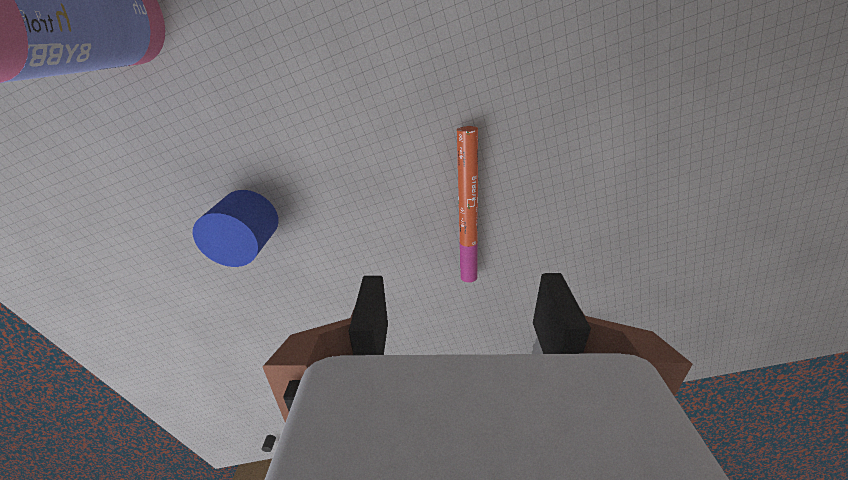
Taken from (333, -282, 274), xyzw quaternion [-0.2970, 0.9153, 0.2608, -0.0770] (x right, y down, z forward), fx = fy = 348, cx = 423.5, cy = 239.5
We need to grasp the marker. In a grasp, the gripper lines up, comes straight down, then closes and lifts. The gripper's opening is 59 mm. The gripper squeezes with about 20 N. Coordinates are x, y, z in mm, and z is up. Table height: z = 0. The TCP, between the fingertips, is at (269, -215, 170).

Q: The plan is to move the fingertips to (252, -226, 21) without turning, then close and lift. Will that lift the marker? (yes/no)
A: no
